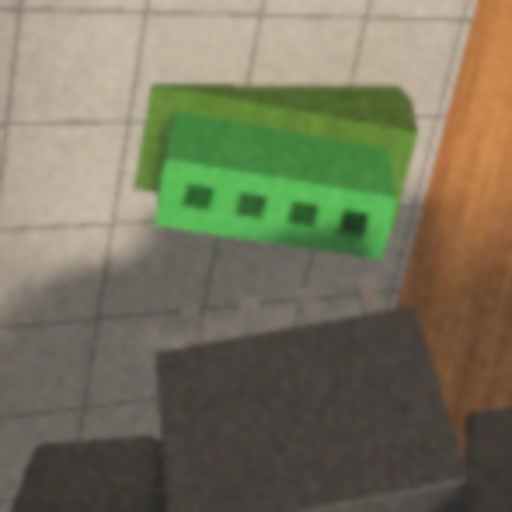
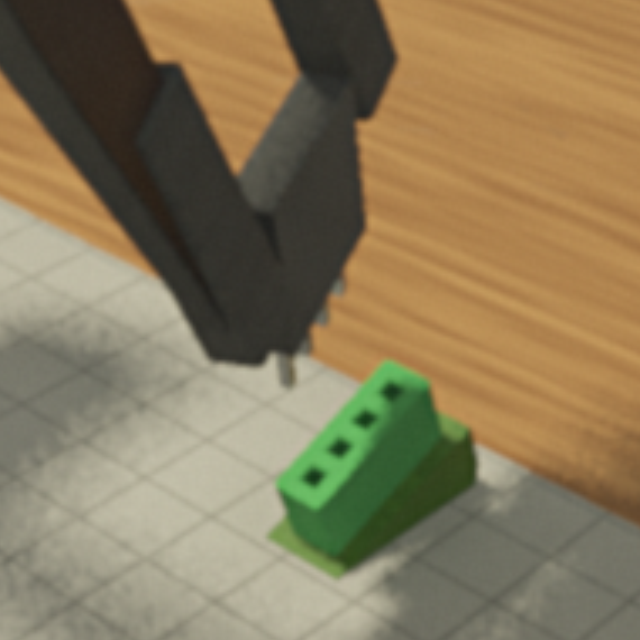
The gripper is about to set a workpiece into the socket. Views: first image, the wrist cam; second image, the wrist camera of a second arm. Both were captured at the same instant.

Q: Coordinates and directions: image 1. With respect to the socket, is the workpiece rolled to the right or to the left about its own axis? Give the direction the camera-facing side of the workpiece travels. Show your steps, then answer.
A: Across its tip, its midline runs from (181, 316) to (373, 282)
Matched to the socket, that would run from (181, 291) to (371, 306)
So it's rolled about 18° to the left
=> Left
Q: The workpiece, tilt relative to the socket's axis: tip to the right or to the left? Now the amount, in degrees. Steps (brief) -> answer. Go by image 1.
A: Tip at (278, 299)
20 mm back along its center line: (310, 453)
If it were straight, that would be at (279, 443)
The difference has a component of 30.7 px to the right
At about 13.28 px/mm, that's 30.7 / 13.28 = 2.3 mm
Its back end leans asin(2.3 / 20) = 7° that way, so its tip points to the left
=> Left, 7°
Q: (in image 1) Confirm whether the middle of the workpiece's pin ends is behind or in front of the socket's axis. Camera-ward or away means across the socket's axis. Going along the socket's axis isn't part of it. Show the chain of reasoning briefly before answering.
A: Image 1: tip at (278, 299), socket at (276, 211)
Image 2: tip at (314, 336), socket at (352, 432)
Let g be the gap along the axis, d the offset away from image 1's camera, and s the offset to the right in image 1
s ≈ 0.2 mm
In image 1 it looks 7.7 mm out along the axis: 0.5 g + 0.87 d = 7.7
In image 2 it looks 11.9 mm out along the axis: 0.62 g - 0.52 d + 0.58 s = 11.9
Solving: g = 17.8 mm, d = -1.4 mm
=> In front
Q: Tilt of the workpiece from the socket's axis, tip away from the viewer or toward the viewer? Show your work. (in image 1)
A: If it were straight, the workpiece would be seen about 33° from end-on
It's seen about 37° from end-on
Its back end leans 37 - 33 = 4° away from the viewer, so its tip points toward the viewer
=> Toward
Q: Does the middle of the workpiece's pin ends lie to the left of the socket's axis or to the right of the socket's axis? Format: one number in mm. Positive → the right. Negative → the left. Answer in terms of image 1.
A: 0.2
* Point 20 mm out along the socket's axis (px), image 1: (277, 326)
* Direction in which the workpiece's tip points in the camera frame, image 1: [-0.25, -0.54, 0.80]
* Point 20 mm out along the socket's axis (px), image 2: (319, 328)
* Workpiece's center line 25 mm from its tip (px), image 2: (291, 169)
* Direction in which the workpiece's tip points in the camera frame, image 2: [0.14, 0.59, 0.79]
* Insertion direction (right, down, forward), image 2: [0.25, 0.52, 0.81]
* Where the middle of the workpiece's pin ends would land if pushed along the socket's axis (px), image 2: (343, 428)
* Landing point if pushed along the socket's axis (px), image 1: (278, 199)
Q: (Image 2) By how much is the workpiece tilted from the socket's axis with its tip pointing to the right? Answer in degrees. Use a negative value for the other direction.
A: -7
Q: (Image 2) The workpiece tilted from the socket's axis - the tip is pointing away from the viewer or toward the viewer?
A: Toward
